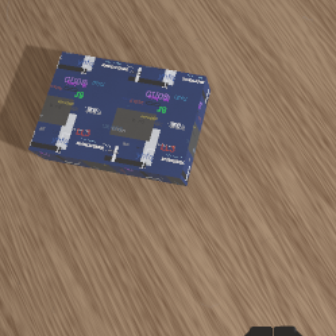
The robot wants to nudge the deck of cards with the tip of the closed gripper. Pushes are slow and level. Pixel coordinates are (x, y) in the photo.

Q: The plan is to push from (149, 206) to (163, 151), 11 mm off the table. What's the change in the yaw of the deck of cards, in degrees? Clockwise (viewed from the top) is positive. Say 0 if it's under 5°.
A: -16
